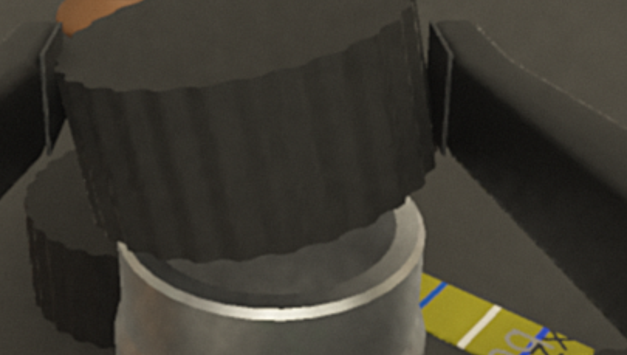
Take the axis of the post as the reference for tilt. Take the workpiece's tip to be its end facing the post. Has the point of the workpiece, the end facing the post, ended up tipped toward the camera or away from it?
Toward the camera
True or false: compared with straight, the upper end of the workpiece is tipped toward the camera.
False
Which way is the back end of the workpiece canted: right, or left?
It's canted left.
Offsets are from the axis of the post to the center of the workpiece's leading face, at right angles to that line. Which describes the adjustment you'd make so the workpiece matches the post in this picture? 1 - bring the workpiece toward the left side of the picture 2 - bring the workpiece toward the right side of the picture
2
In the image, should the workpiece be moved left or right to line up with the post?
Right
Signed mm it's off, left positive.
1.4 mm
